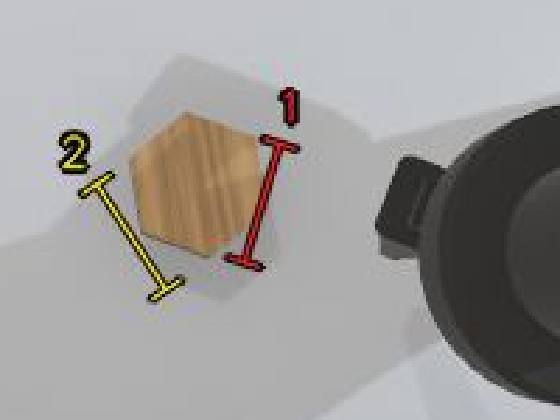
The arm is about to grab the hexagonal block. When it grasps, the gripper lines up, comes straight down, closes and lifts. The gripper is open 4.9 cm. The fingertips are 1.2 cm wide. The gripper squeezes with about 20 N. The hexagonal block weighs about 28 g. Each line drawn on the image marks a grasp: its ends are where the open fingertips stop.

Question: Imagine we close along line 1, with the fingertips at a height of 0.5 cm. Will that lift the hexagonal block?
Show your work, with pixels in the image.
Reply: Open fingertips: [244, 262] and [279, 144]
Way in: clear.
The fingers overlap it by 1.7 cm from their tips.
They meet a corner or a slope.
That's too steep for friction to hold.
Answer: No.
